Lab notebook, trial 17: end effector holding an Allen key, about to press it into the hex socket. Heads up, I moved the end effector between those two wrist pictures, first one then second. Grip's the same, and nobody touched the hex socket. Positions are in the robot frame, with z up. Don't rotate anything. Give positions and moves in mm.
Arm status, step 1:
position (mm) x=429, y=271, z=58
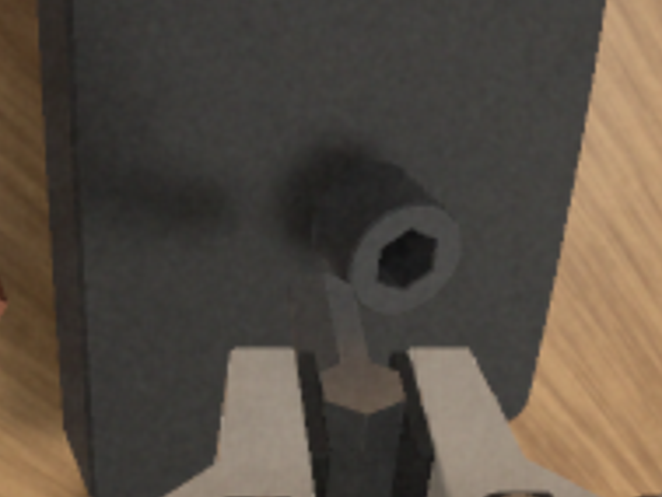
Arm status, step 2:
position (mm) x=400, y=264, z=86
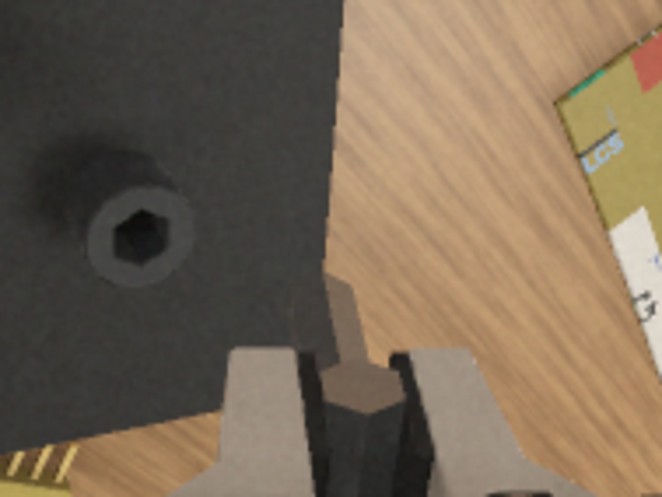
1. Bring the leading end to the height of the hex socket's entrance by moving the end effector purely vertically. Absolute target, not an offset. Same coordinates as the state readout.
x=400, y=264, z=56

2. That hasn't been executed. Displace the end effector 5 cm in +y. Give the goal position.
x=400, y=314, z=86

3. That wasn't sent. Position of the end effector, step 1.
x=429, y=271, z=58
